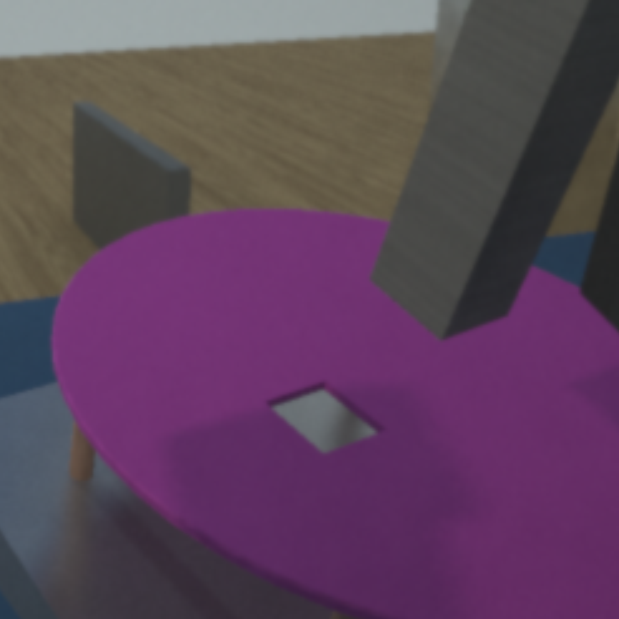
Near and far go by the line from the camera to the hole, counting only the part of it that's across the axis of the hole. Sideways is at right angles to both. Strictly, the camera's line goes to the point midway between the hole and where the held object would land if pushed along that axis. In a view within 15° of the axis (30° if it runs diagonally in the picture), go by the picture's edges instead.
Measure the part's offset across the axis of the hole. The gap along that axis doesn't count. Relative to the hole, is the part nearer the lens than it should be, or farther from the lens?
Nearer
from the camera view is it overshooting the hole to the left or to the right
to the right
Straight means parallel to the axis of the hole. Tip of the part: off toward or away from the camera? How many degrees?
Away, 8°
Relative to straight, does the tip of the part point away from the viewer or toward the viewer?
away
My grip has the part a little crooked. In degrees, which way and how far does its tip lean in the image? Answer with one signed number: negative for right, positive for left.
6°
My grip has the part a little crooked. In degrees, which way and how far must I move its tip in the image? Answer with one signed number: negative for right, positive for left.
-6°
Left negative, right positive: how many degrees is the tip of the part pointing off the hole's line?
-6°
